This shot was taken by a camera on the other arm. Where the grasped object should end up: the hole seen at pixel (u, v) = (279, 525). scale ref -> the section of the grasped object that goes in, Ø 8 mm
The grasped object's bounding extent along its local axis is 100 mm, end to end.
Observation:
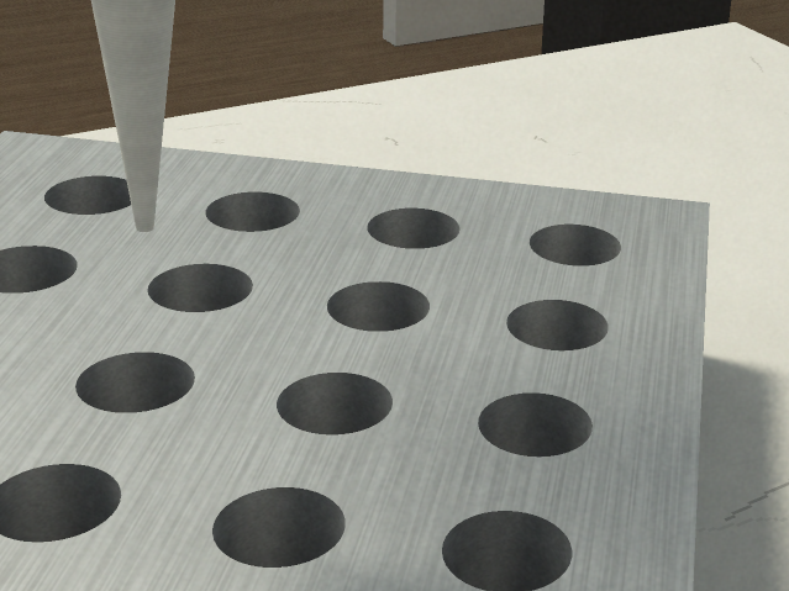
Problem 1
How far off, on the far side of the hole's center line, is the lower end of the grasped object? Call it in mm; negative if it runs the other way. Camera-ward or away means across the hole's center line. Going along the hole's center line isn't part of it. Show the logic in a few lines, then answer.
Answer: Bottom at [145, 228], hole at [279, 525]
Gap along the axis ≈ 33.7 mm
Pushed straight in, it lands at [163, 516]
Its miss has a component of 20.0 px farther from the camera
Scale that way ≈ 5.83 px/mm
Offset = 20.0 / 5.83 = 3.4 mm
So: 3.4
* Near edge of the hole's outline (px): [283, 567]
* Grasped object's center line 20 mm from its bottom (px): [134, 25]
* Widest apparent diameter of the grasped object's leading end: 18 px
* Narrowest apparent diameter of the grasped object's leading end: 7 px
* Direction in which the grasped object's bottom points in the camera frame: [-0.08, 0.91, 0.40]
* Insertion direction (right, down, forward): [-0.08, 0.90, 0.43]
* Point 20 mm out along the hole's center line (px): [275, 362]
